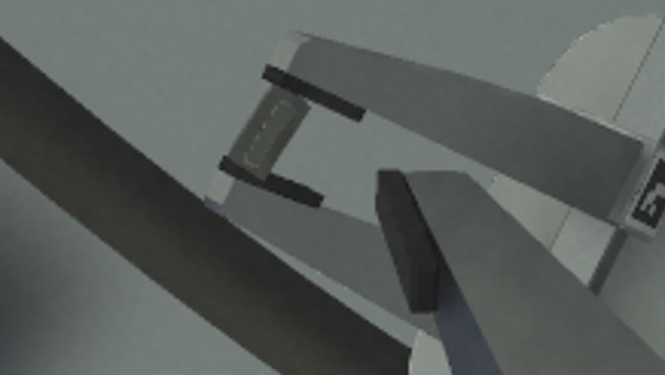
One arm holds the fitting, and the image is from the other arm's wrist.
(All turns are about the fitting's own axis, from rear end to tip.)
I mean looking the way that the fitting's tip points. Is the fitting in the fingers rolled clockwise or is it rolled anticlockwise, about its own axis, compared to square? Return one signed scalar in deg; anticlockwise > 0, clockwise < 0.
7

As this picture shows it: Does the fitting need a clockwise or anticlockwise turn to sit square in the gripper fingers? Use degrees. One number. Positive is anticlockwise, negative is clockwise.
7

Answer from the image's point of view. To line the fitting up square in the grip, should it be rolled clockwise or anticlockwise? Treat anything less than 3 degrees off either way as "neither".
Anticlockwise
